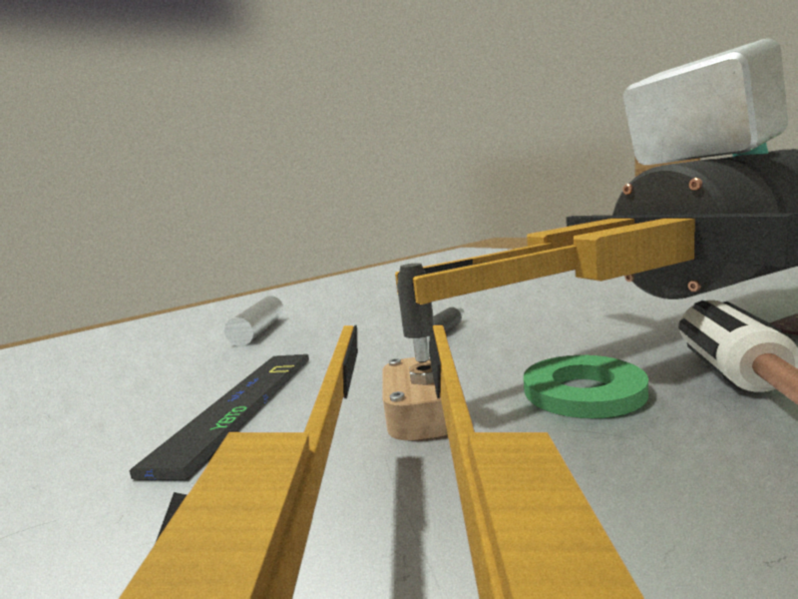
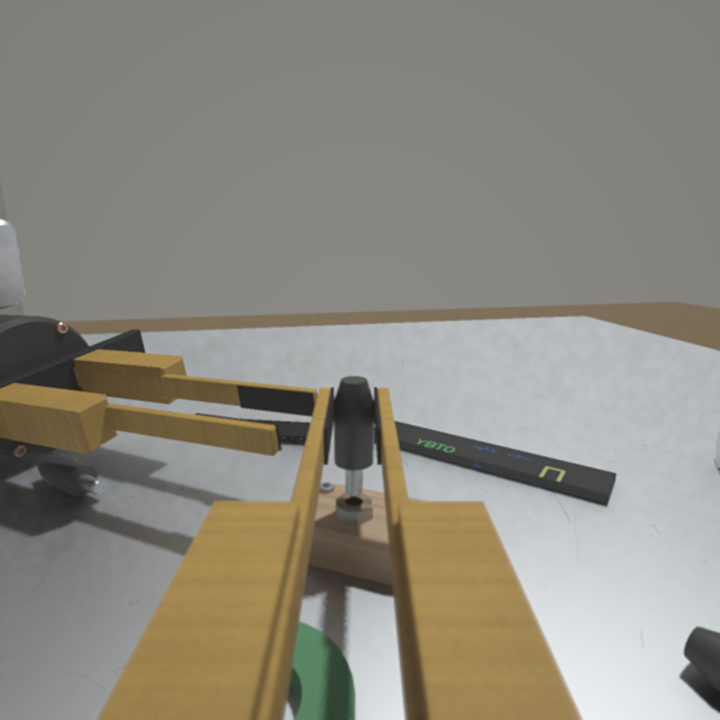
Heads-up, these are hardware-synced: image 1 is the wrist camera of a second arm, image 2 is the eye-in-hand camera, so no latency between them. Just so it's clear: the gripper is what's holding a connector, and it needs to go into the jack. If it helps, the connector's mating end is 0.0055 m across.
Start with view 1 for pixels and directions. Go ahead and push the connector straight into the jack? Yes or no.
Yes. It's lined up and straight, so push it straight in.
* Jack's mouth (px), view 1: (423, 367)
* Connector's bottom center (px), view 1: (422, 361)
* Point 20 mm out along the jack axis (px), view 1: (417, 317)
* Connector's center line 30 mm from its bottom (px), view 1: (413, 283)
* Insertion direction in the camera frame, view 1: [0.13, 0.97, 0.22]
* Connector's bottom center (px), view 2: (353, 493)
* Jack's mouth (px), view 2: (354, 501)
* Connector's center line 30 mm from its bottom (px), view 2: (353, 402)
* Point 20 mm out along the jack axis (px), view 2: (353, 442)
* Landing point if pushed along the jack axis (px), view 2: (353, 501)
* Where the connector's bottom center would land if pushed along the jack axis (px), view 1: (423, 367)
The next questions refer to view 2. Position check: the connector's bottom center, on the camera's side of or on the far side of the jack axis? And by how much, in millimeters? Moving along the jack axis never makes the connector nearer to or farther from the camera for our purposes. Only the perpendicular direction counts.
0 mm
